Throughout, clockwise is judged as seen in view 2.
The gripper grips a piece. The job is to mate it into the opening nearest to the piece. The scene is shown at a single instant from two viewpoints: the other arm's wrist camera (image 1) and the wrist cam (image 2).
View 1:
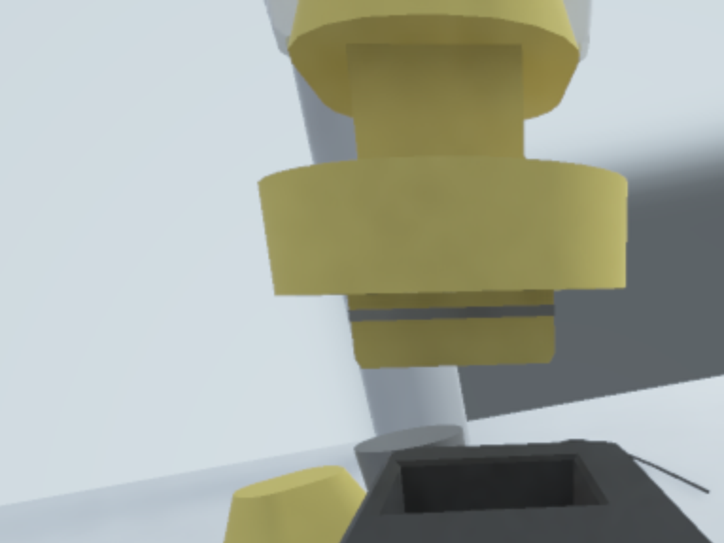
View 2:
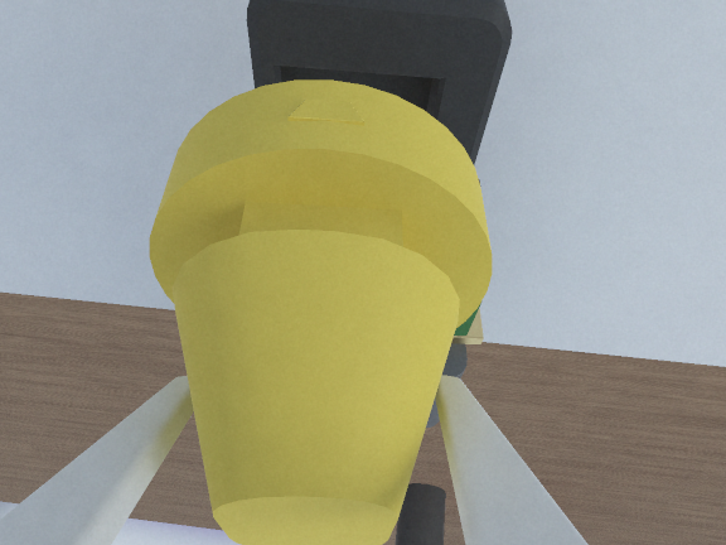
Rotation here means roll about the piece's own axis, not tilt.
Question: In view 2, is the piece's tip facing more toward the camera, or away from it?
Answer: away
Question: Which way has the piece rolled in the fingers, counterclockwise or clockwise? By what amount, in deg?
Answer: 4° clockwise
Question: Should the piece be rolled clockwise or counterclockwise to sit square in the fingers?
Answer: counterclockwise
